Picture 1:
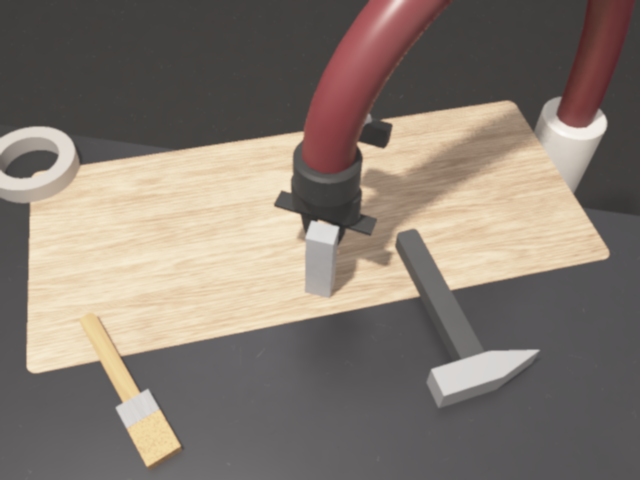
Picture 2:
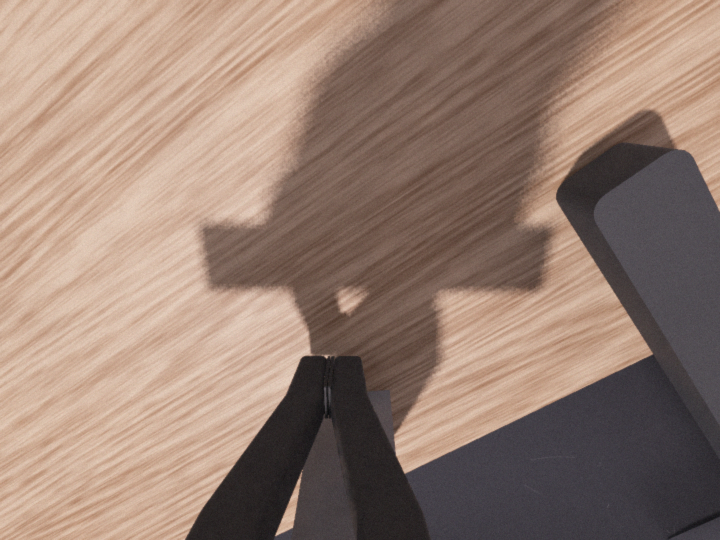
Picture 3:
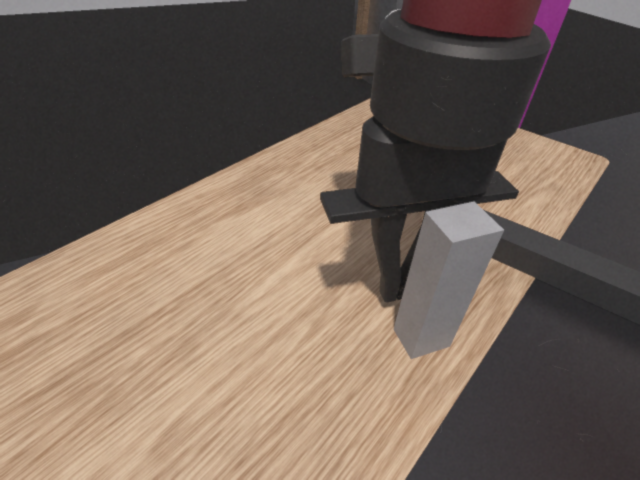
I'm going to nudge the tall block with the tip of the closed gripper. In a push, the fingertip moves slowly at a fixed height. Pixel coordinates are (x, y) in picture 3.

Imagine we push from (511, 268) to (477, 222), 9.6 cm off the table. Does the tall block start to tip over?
Yes

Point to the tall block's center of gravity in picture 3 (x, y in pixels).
(439, 288)
